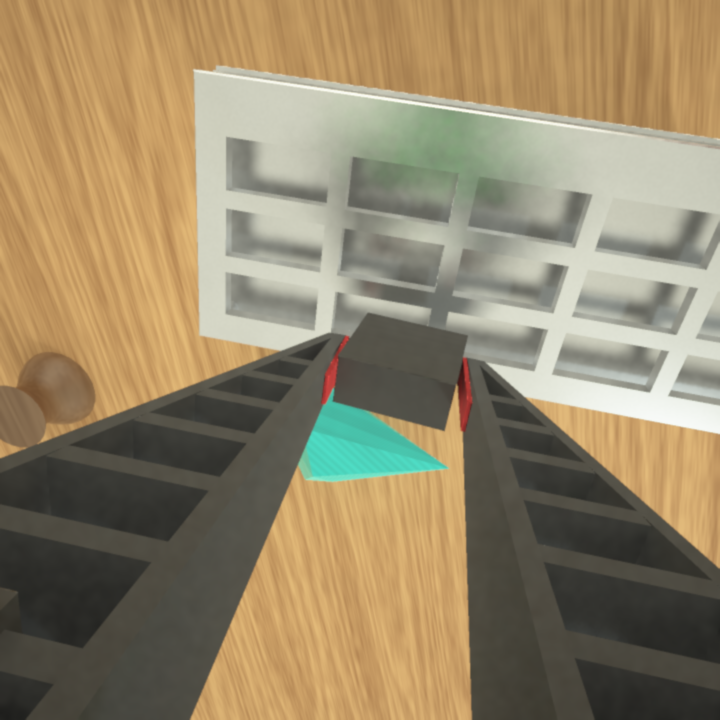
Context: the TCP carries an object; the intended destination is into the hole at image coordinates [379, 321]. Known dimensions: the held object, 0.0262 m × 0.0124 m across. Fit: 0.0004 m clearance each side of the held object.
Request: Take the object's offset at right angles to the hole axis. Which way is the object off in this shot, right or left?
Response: It's off to the right.

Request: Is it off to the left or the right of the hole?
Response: right

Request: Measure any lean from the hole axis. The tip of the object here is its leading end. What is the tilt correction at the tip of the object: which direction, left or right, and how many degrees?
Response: Left, 7°

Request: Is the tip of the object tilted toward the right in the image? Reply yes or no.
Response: yes
